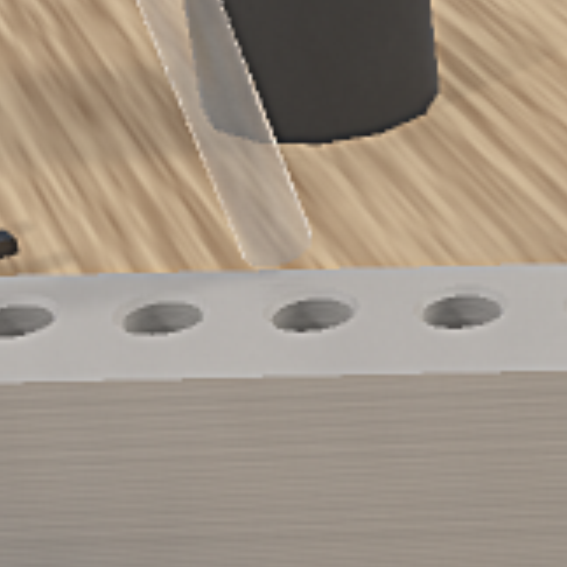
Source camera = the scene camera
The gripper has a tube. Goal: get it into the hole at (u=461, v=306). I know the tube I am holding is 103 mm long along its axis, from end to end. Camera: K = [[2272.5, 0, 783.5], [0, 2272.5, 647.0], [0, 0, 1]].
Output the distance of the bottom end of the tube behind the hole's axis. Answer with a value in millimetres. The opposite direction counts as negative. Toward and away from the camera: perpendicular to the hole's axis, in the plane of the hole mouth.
+23.4

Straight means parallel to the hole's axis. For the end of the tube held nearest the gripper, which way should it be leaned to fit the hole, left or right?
right

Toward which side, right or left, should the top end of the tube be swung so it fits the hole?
right

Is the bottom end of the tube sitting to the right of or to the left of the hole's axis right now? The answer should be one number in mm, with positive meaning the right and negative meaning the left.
-26.0

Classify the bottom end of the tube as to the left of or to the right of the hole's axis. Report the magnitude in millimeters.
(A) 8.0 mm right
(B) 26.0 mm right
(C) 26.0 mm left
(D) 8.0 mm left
C
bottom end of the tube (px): [279, 251]
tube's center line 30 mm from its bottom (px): [208, 74]
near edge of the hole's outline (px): [464, 324]
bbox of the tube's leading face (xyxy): [248, 234, 310, 268]
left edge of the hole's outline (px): [421, 310]
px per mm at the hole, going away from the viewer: 3.0
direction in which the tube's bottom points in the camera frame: [0.21, 0.76, 0.61]
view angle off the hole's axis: 63.9 degrees
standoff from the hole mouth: 1.2 mm
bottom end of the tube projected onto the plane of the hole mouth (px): [280, 258]
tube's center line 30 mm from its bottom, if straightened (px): [250, 65]
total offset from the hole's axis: 35.0 mm
